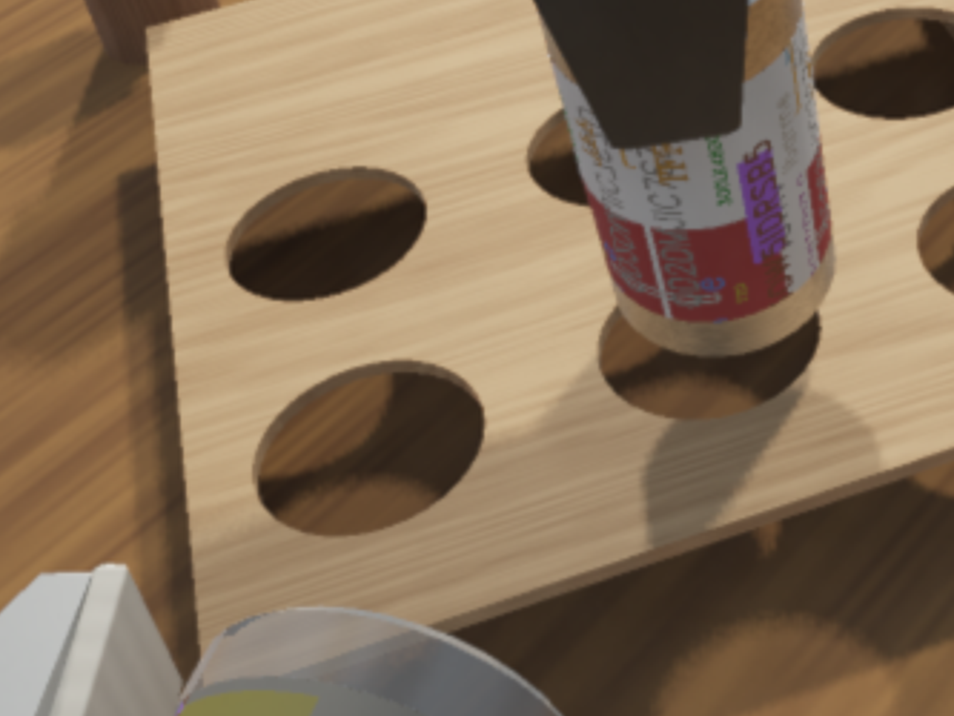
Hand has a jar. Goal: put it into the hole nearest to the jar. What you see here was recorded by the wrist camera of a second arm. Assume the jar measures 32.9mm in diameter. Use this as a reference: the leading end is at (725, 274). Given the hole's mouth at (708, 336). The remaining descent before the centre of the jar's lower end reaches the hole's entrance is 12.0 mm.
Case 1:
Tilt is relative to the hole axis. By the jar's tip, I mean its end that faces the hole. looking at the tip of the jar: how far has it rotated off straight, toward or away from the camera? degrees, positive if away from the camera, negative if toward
+8°
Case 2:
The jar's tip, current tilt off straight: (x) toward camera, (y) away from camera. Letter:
y
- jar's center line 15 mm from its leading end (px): (712, 207)
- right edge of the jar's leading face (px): (821, 254)
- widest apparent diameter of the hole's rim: 227 px
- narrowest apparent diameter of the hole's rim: 156 px
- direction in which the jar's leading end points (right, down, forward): [0.10, 0.69, 0.72]
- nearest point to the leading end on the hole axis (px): (697, 277)
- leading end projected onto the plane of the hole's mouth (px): (736, 332)
